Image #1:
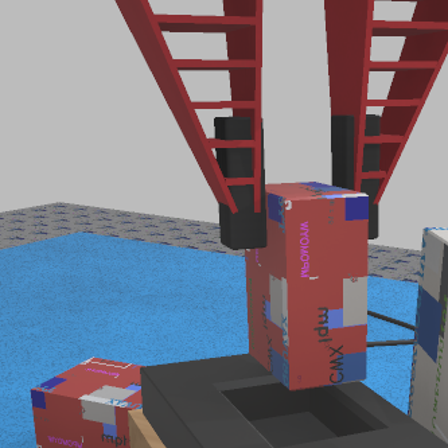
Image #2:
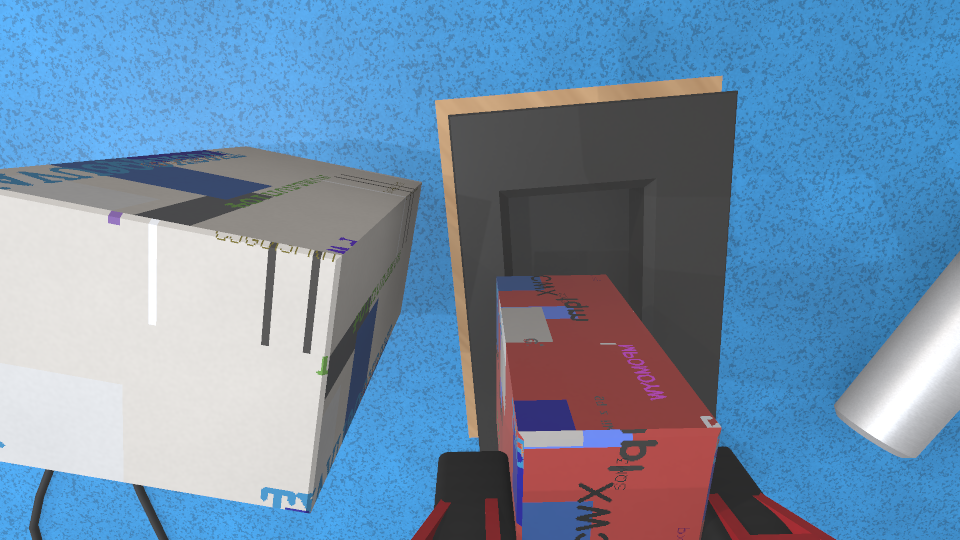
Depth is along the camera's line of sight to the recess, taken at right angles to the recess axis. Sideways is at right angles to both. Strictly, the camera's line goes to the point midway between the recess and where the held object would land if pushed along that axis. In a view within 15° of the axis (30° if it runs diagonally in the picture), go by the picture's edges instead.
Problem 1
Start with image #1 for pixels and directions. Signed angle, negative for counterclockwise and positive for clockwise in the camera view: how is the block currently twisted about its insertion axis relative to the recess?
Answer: 4°

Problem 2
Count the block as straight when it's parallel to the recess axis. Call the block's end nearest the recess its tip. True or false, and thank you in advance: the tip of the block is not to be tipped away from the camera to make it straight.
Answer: False

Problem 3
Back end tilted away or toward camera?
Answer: away

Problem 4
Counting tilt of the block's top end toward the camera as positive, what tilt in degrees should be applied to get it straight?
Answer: 2°

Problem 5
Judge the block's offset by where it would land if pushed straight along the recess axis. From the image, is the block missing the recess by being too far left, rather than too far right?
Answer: No

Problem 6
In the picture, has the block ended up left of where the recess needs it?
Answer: No

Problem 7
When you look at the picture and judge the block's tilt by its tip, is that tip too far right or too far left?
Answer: The tip is too far right.

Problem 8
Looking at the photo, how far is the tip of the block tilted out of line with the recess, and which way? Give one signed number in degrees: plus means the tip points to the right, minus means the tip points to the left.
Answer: 2°

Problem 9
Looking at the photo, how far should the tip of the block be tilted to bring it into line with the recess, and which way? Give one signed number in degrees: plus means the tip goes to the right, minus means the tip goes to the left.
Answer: -2°

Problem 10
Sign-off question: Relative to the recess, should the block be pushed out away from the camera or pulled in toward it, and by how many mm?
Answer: In toward the camera, 14.7 mm

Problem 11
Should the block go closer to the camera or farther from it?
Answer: Closer
